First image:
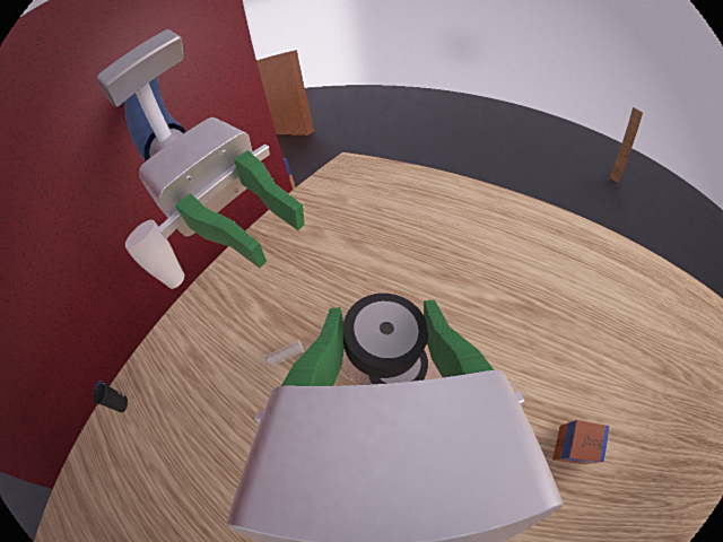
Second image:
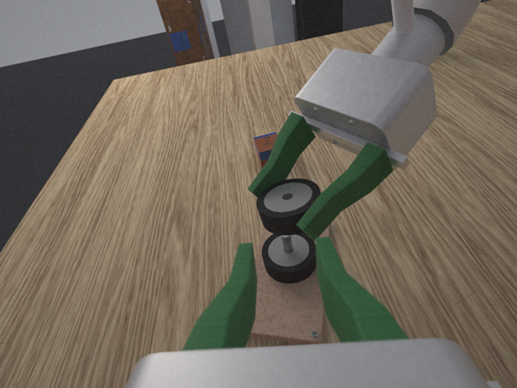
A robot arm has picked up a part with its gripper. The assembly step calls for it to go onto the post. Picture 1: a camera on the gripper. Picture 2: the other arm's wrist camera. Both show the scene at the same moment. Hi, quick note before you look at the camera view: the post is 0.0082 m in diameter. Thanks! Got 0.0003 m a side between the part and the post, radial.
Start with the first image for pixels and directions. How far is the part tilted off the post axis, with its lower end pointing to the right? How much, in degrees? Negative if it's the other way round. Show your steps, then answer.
Lower end at (382, 341)
10 mm back along its center line: (384, 334)
If it were straight, that would be at (382, 334)
The difference has a component of 2.6 px to the right
At about 1.65 px/mm, that's 2.6 / 1.65 = 1.6 mm
Its tail end leans asin(1.6 / 10) = 9° that way, so its lower end points to the left
Final answer: -9

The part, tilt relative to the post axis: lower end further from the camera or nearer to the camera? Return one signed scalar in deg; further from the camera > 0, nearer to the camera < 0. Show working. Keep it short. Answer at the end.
Lower end at (382, 341)
10 mm back along its center line: (384, 334)
If it were straight, that would be at (382, 334)
The difference has a component of 0.2 px further from the camera
At about 1.47 px/mm, that's 0.2 / 1.47 = 0.1 mm
Its tail end leans asin(0.1 / 10) = 1° that way, so its lower end points nearer to the camera
Final answer: -1

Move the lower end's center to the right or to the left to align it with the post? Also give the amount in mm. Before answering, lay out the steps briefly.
Lower end at (382, 341), post at (397, 353)
Gap along the axis ≈ 29.2 mm
Pushed straight on, it lands at (384, 357)
Its miss has a component of 13.6 px to the left
Scale that way ≈ 1.36 px/mm
Offset = 13.6 / 1.36 = 10.0 mm
Final answer: Right, 10.0 mm

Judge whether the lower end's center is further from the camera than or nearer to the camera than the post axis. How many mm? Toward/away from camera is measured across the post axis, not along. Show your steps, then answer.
The first image: lower end at (382, 341), post at (397, 353)
The second image: lower end at (292, 214), post at (285, 234)
Let g be the gap along the axis, d the offset away from the first image's camera, and s the offset to the right in the first image
s ≈ -10.0 mm
In the first image it looks 7.7 mm out along the axis: 0.37 g + 0.93 d + 0.06 s = 7.7
In the second image it looks 14.3 mm out along the axis: 0.67 g - 0.39 d + 0.63 s = 14.3
Solving: g = 29.2 mm, d = -2.7 mm
Final answer: Nearer, 2.7 mm
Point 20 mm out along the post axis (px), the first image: (398, 342)
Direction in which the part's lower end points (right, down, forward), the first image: [-0.06, 0.65, 0.76]
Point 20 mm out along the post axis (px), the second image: (283, 218)
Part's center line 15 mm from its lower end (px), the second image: (288, 199)
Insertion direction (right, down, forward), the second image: [0.17, 0.74, 0.66]
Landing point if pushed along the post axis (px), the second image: (295, 238)

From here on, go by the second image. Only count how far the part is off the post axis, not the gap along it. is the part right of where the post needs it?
yes
